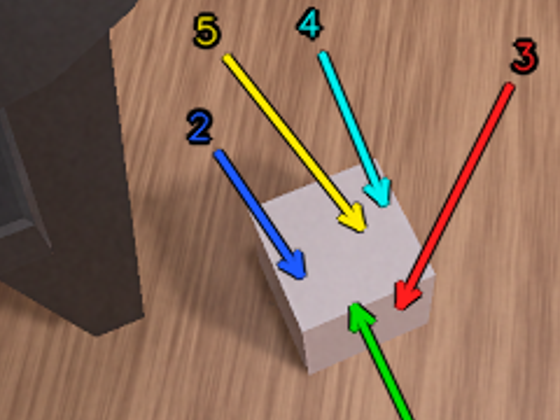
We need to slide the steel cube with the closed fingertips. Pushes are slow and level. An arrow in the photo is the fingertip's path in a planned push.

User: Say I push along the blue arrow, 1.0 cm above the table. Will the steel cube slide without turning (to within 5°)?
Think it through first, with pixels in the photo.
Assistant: The push goes from (218, 153) to (300, 274).
In the photo, it goes mostly down.
The center of mass is at (341, 268).
The push's line passes left of the center of mass.
Pushing down, left of the center of mass, turns it counterclockwise.
Answer: No.
